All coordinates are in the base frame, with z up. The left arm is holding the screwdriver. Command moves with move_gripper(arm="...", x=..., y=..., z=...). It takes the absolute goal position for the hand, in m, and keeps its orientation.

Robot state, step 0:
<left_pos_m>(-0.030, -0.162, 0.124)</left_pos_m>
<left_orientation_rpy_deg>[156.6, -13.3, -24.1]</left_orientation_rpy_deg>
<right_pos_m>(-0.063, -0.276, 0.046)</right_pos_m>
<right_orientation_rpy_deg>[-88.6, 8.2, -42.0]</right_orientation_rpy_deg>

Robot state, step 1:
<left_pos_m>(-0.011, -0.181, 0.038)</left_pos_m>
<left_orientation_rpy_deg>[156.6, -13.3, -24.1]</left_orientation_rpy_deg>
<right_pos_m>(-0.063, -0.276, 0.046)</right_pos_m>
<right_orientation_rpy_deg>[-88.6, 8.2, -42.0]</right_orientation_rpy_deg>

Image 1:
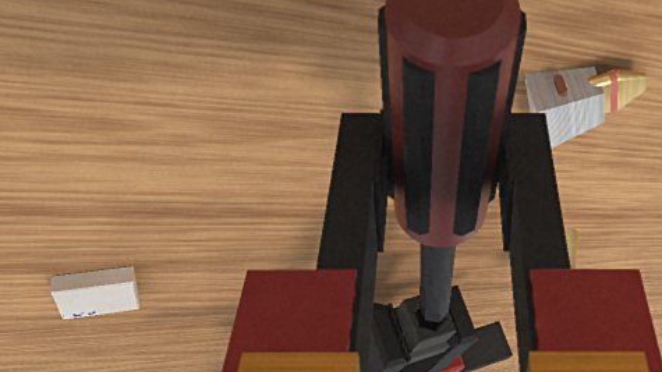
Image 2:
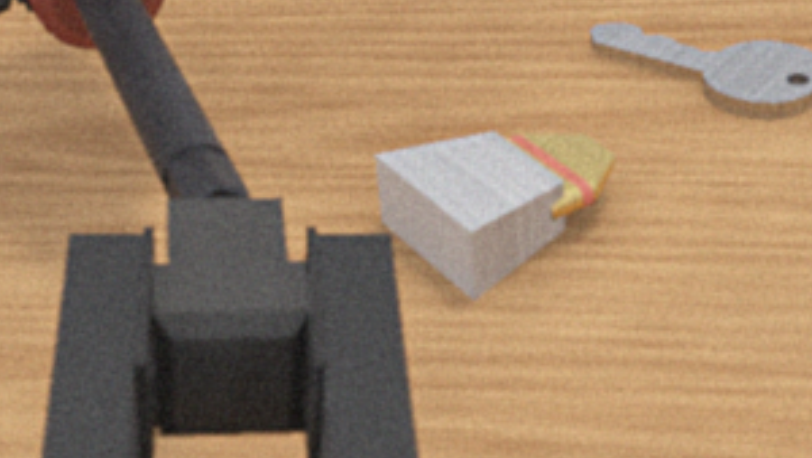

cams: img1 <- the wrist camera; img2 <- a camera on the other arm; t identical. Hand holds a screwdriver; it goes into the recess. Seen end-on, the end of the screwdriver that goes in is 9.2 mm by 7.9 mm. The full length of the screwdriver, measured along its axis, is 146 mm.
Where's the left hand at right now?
(-0.011, -0.181, 0.038)

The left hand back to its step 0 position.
move_gripper(arm="left", x=-0.030, y=-0.162, z=0.124)
